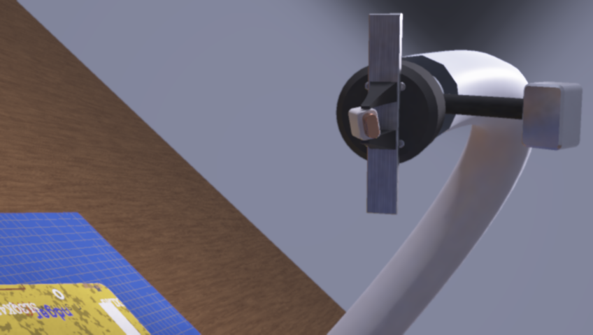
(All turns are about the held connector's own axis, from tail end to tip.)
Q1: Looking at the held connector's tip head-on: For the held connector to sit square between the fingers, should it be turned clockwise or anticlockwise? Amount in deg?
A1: 10.6 degrees clockwise
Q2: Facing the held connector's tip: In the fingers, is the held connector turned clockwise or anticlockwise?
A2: Anticlockwise
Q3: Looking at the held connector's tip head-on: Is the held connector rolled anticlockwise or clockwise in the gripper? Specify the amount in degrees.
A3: 10.6 degrees anticlockwise
